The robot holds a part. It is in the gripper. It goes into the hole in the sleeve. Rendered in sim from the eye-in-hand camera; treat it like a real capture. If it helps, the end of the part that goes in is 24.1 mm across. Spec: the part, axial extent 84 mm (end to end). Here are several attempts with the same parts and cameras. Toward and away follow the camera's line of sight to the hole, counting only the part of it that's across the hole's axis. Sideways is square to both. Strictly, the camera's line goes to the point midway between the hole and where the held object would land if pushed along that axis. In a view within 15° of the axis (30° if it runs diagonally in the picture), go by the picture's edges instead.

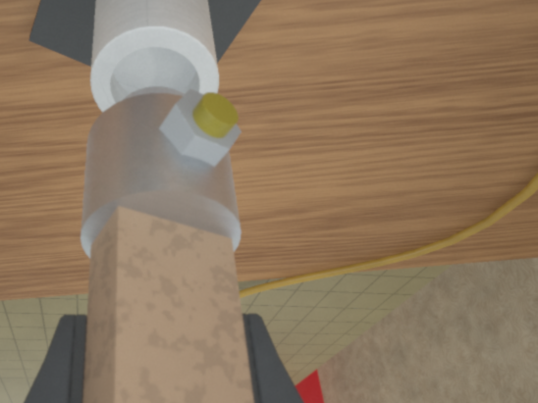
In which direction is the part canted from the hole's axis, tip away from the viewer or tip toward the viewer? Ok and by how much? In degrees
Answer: 0.0°
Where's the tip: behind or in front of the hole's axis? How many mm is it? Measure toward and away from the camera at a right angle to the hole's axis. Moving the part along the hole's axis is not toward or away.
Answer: 0.0 mm
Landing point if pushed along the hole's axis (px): [155, 87]
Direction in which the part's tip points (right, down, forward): [-0.05, -0.86, 0.51]

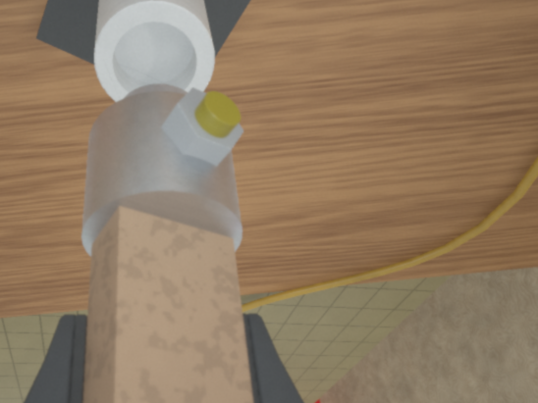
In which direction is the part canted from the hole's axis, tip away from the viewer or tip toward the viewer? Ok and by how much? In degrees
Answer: Toward, 7.0°
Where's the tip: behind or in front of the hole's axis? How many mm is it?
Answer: 0.0 mm
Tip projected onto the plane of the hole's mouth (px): [155, 64]
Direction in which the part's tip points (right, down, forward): [-0.04, -0.87, 0.50]

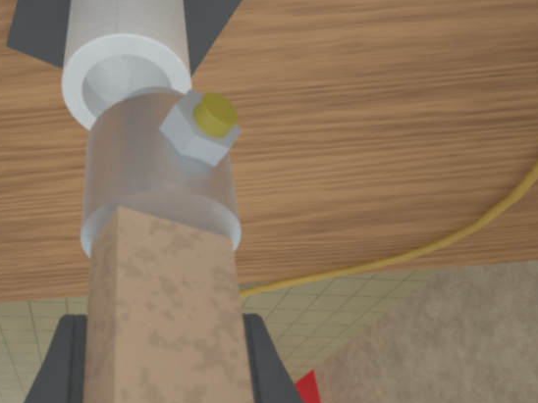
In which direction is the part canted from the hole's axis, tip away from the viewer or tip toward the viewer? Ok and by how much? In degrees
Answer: 0.0°
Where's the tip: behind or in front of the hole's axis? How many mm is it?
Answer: In front, 0.8 mm
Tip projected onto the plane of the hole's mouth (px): [155, 93]
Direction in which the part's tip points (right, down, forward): [-0.05, -0.86, 0.51]

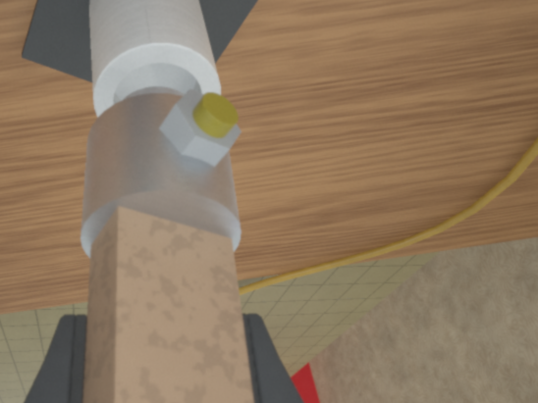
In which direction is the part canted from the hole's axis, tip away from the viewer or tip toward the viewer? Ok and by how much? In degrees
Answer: Away, 0.7°
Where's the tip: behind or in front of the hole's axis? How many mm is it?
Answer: In front, 2.5 mm
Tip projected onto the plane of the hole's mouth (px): [152, 95]
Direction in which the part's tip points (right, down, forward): [-0.05, -0.86, 0.51]

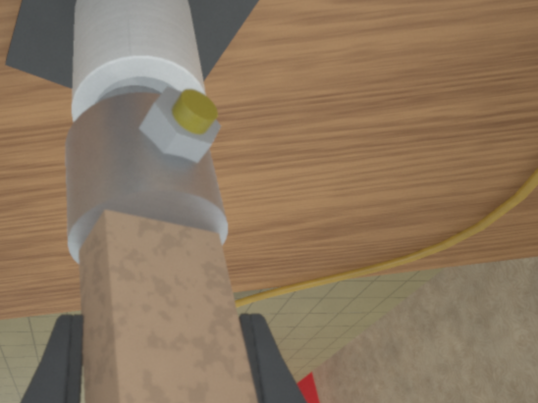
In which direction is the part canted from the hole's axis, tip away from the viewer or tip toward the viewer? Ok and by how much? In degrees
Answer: Toward, 0.3°
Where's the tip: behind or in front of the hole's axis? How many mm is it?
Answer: In front, 0.1 mm
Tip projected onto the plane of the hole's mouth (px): [133, 117]
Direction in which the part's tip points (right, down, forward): [-0.14, -0.86, 0.50]

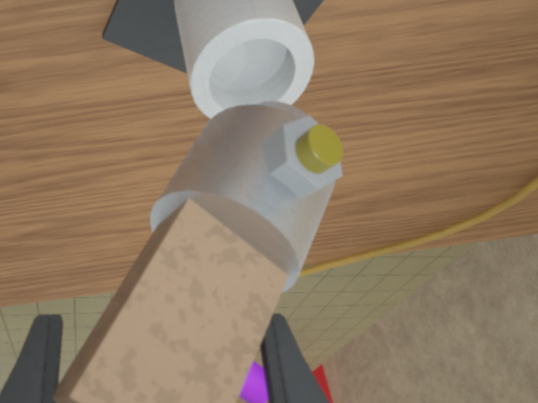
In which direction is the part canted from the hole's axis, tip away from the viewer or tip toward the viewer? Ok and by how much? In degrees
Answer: Away, 14.0°
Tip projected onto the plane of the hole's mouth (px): [258, 76]
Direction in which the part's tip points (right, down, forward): [0.43, -0.77, 0.47]

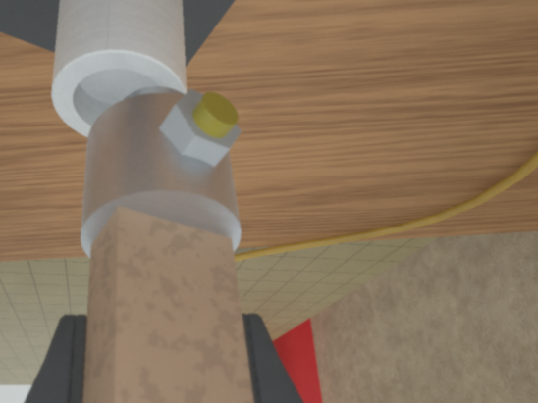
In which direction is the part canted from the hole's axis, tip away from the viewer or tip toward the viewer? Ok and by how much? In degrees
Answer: Away, 8.8°
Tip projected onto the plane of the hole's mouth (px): [156, 105]
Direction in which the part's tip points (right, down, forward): [-0.05, -0.86, 0.51]

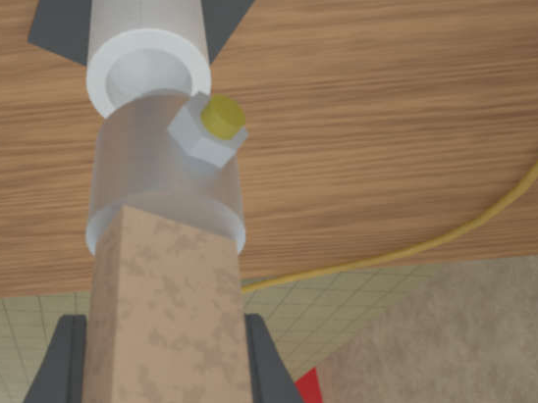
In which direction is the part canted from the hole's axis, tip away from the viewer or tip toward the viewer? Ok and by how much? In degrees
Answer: Away, 0.8°
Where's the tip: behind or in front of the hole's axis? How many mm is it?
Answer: In front, 1.9 mm
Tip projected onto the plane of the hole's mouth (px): [163, 82]
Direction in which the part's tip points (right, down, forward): [-0.01, -0.85, 0.53]
